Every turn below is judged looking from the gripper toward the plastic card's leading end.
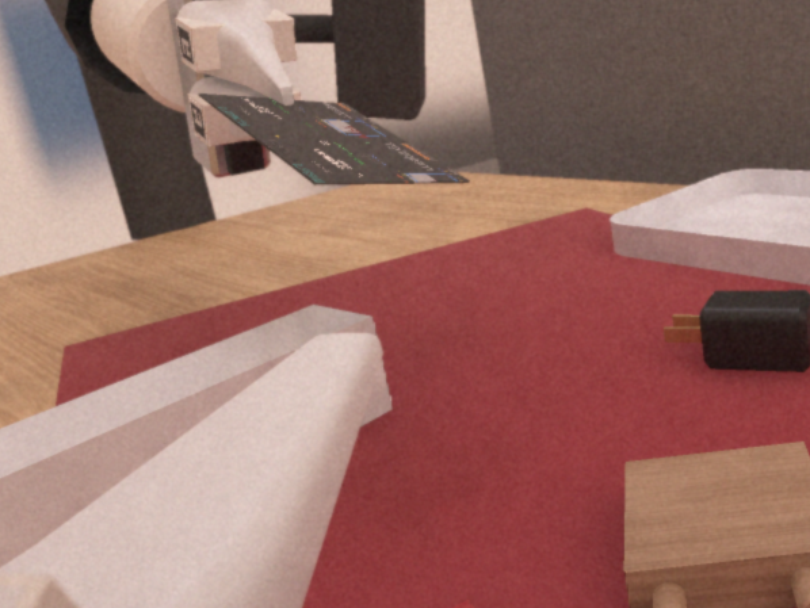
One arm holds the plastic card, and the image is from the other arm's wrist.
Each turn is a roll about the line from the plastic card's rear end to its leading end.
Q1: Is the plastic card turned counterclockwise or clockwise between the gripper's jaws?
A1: Counterclockwise
